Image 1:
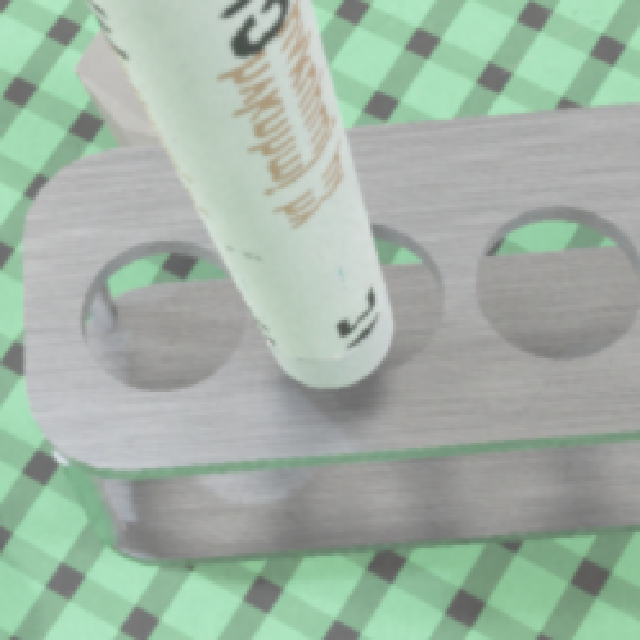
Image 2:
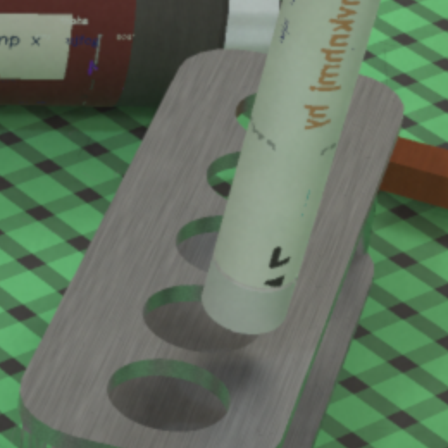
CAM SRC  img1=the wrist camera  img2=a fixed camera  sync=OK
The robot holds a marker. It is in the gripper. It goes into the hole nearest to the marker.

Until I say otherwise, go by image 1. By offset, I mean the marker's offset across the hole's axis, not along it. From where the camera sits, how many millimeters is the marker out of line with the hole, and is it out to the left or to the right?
4 mm, to the left

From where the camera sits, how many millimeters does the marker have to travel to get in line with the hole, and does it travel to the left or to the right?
4 mm, to the right

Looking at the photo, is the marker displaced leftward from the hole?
Yes

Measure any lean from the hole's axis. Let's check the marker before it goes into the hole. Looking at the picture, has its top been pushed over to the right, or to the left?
Left

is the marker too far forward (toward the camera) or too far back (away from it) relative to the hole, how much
too far forward, 9 mm

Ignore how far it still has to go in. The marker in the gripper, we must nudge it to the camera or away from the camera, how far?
Away from the camera, 9 mm.

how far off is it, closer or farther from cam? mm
closer, 9 mm

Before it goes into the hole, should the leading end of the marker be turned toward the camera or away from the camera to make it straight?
toward

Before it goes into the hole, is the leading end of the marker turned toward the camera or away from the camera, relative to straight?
away

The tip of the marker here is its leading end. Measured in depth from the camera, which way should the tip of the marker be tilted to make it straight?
Toward the camera
